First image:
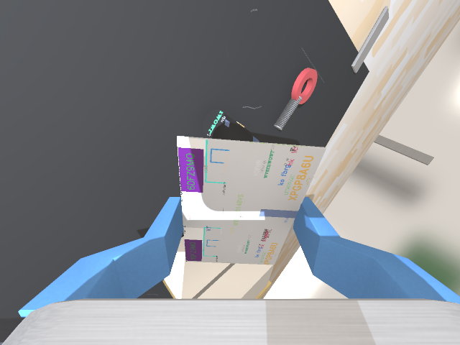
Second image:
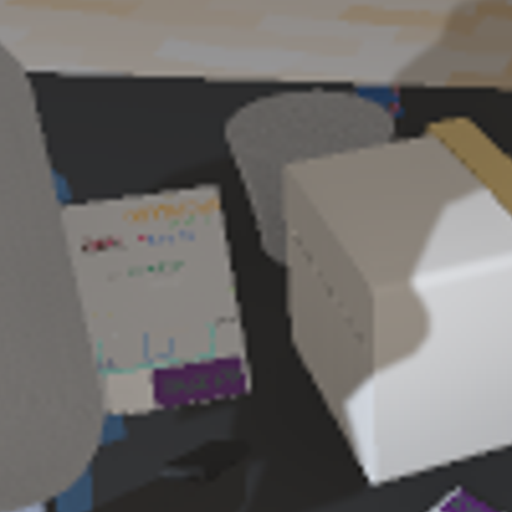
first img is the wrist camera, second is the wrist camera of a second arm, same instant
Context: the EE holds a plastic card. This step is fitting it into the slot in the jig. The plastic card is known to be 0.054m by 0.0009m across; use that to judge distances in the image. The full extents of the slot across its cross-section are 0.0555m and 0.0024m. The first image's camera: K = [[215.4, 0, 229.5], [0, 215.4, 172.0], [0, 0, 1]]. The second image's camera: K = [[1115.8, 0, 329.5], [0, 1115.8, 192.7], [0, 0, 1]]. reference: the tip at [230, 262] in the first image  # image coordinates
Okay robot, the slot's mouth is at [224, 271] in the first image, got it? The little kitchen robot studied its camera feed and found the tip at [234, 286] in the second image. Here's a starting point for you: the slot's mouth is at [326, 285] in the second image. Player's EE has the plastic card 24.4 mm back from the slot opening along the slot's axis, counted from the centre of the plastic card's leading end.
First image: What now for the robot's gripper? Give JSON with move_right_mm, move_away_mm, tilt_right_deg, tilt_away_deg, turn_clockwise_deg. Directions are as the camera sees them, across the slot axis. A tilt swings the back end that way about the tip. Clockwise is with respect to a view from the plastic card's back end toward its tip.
{"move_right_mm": -4.1, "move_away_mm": 4.5, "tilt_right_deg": -5, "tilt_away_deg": -4, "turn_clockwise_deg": -42}
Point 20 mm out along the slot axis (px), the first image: [223, 258]
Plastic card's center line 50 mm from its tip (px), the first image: [240, 208]
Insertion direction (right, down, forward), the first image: [0.00, 0.72, 0.69]
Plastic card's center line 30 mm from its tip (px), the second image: [113, 305]
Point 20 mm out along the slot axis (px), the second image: [252, 302]
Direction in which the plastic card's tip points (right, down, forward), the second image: [0.97, -0.14, 0.19]
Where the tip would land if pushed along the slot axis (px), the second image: [325, 265]
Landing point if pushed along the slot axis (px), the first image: [230, 277]
